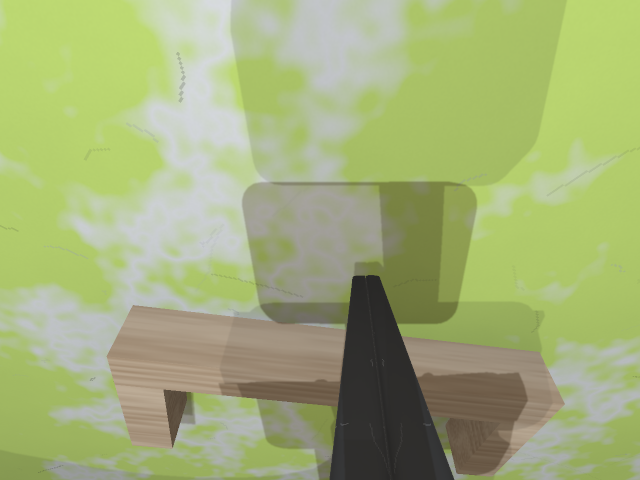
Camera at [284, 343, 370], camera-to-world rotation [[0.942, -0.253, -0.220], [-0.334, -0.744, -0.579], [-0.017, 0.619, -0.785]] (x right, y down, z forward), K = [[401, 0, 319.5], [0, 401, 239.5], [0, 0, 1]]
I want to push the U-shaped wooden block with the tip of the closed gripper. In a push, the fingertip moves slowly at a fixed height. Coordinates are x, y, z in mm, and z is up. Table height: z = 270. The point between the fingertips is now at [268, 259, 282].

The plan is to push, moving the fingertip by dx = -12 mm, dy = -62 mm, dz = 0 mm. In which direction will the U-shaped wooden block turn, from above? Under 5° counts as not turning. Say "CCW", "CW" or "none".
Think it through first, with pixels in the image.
The push goes from [365, 281] to [377, 394].
In the image, it goes mostly down.
The center of mass is at [335, 384].
The push's line passes right of the center of mass.
Pushing down, right of the center of mass, turns it clockwise.
Answer: CW

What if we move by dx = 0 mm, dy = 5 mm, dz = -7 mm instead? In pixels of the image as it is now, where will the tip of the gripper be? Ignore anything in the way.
[359, 253]

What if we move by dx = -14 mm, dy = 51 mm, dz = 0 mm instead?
[249, 147]

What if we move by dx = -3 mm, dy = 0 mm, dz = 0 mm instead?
[354, 283]
